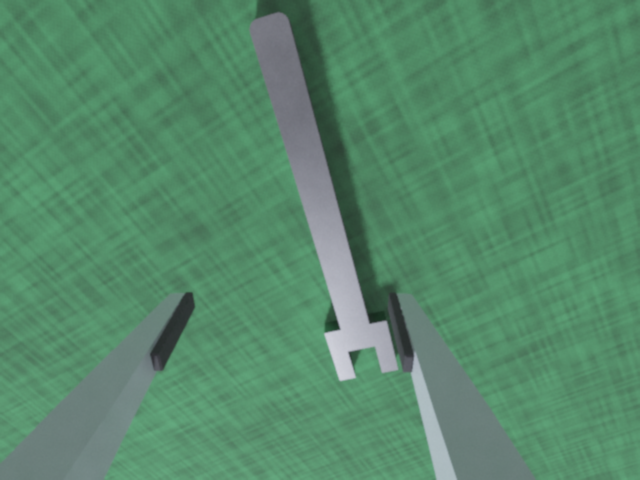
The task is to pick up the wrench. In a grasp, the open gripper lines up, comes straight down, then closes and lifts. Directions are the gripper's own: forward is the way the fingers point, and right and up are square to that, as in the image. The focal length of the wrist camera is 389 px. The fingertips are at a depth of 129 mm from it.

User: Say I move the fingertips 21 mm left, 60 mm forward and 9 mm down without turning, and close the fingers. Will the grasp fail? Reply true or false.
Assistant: true

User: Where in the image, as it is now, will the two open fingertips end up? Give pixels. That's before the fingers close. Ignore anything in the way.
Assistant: (191, 243) and (324, 243)

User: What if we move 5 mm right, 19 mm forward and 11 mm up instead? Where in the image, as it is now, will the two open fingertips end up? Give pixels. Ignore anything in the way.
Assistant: (219, 244) and (396, 244)

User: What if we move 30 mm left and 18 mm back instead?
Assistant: (72, 333) and (291, 334)

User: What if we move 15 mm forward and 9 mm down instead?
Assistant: (210, 297) and (380, 298)

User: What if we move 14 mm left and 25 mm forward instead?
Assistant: (178, 262) and (342, 262)

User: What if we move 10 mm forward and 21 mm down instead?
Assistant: (210, 329) and (380, 330)

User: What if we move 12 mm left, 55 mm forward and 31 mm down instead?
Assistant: (213, 288) and (343, 288)
